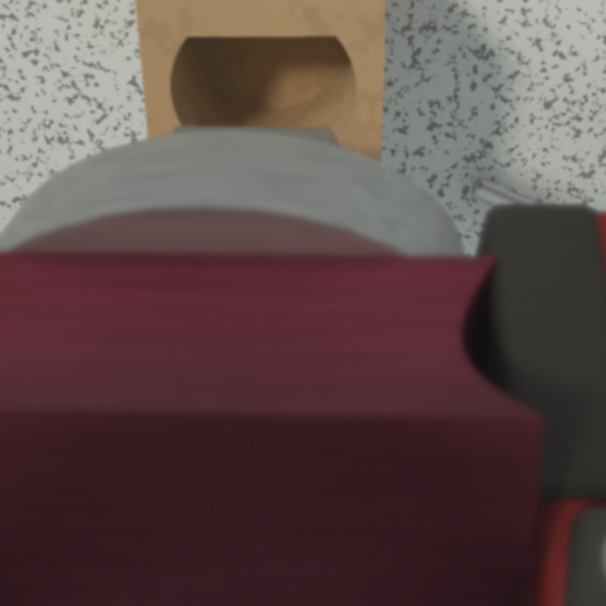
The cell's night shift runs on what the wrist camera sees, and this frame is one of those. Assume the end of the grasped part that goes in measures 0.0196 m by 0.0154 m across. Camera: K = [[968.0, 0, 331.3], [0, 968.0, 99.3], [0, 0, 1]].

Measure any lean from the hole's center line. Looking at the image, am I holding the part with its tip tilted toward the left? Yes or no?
No

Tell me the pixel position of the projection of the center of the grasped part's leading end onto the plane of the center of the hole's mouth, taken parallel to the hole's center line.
[263, 106]

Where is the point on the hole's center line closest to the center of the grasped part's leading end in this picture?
[254, 156]

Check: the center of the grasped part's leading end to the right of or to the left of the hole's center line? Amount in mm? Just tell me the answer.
0.3 mm right

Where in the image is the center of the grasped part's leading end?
[254, 173]

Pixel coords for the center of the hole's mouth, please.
[263, 90]

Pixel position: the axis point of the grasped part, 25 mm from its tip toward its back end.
[225, 298]

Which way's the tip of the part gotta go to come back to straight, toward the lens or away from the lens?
Toward

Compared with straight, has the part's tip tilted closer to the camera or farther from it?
Farther from the camera.

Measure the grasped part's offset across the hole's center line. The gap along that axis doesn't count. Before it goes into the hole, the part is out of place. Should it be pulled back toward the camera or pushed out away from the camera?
Pulled back

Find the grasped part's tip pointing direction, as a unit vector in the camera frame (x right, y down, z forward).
[0.02, -0.33, 0.94]
